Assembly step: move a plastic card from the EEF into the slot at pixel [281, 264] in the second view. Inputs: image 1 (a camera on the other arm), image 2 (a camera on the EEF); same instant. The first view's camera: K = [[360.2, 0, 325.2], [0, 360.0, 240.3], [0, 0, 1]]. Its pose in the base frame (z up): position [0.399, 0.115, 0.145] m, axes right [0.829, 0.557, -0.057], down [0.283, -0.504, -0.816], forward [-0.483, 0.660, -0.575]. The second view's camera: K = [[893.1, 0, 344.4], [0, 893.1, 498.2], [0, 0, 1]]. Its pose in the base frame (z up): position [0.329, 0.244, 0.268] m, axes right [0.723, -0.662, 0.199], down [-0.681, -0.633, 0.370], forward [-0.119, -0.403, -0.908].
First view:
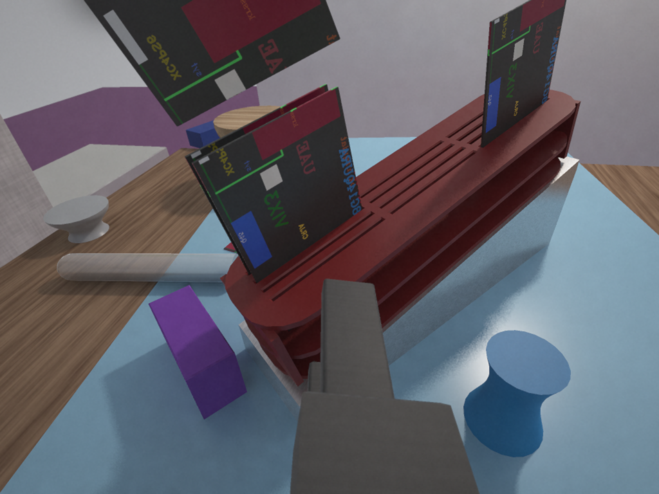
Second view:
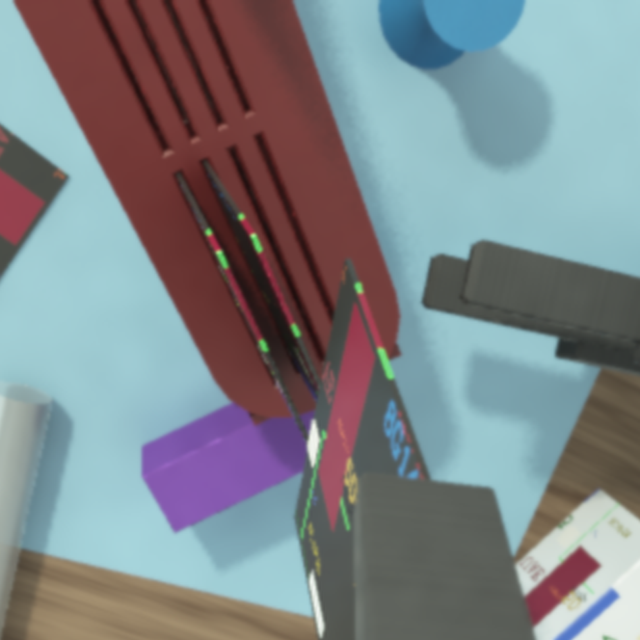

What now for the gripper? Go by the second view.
Swing the plastic card's back end 5.6° right and 10.4° up in the image, pivoting on its tip. Turn it 28.8° counterclockwise, as seen from its back end. Shift the plastic card 7.6 mm right and 2.7 mm up in the image. Then slide it straight in.
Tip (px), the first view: [255, 84]
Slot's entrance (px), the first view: [321, 249]
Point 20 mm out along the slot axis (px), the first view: [308, 209]
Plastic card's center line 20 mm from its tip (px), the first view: [215, 10]
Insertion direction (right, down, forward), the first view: [0.22, 0.72, 0.66]
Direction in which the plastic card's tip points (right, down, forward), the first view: [0.41, 0.70, 0.59]
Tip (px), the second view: [319, 402]
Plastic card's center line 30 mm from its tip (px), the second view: [350, 526]
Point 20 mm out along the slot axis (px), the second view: [302, 295]
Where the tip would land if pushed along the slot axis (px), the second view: [249, 279]
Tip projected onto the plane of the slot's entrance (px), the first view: [309, 239]
